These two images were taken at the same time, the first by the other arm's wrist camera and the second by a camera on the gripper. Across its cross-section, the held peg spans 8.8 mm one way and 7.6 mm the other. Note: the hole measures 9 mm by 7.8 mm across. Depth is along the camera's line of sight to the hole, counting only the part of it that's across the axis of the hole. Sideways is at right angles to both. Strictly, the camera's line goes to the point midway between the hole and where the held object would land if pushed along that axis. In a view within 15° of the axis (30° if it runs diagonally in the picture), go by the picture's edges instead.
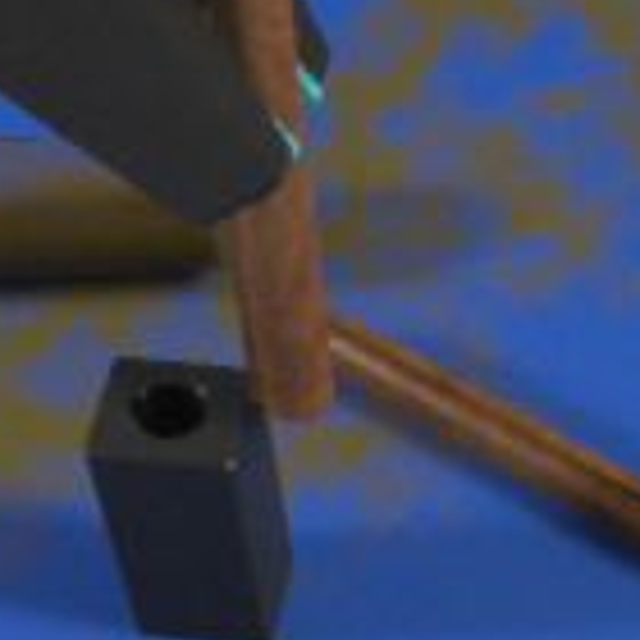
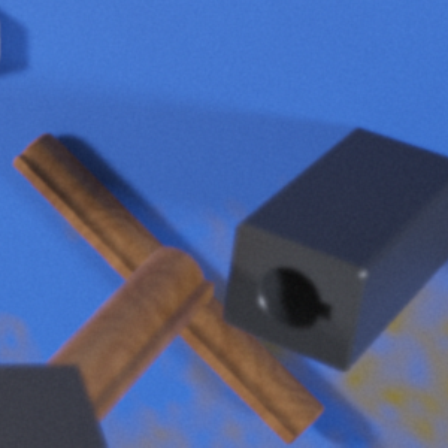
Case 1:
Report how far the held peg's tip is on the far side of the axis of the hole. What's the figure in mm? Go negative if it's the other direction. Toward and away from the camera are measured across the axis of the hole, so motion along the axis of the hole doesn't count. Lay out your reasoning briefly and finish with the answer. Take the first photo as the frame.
The first photo: leading end at x=299, y=402, hole at x=172, y=409
The second photo: leading end at x=178, y=272, hole at x=290, y=298
Let g be the gap along the axis, d the offset away from the first photo's camera, and s the offset to the right in the first photo
s ≈ 13.5 mm
In the first photo it looks -2.3 mm out along the axis: 0.65 g + 0.76 d - 0.03 s = -2.3
In the second photo it looks -11.3 mm across the axis (down is positive): 0.79 d - 0.62 s = -11.3
Solving: g = 1.4 mm, d = -3.7 mm
=> -3.7
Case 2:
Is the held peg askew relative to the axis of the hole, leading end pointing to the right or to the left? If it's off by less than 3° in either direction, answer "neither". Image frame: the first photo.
neither
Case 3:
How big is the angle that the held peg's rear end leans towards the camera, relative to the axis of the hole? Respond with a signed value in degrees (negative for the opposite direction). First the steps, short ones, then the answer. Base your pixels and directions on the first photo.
If it were straight, the held peg would be seen about 40° from end-on
It's seen about 48° from end-on
Its rear end leans 48 - 40 = 8° further from the camera, so its leading end points nearer to the camera
=> -8
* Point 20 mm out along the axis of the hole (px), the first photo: x=141, y=282
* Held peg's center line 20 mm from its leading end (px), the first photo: x=281, y=256
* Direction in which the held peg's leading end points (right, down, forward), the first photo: [0.01, 0.69, 0.72]
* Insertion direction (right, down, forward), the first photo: [0.01, 0.59, 0.81]
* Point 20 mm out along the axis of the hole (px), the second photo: x=209, y=374
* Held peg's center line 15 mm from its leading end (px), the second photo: x=115, y=339
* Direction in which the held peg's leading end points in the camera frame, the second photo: [0.57, -0.40, 0.72]
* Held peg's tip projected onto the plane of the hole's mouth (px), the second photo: x=185, y=267
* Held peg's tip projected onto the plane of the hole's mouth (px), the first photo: x=301, y=412
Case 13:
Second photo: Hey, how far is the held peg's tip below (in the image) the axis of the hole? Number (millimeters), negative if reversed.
-10.9
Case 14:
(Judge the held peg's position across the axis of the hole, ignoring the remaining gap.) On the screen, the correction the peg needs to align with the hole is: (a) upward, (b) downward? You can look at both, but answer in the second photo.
(b) downward
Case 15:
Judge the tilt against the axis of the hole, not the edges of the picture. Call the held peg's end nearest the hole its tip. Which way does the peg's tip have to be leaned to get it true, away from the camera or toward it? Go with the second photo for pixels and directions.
Away
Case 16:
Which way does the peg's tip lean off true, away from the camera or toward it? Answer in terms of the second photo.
Toward
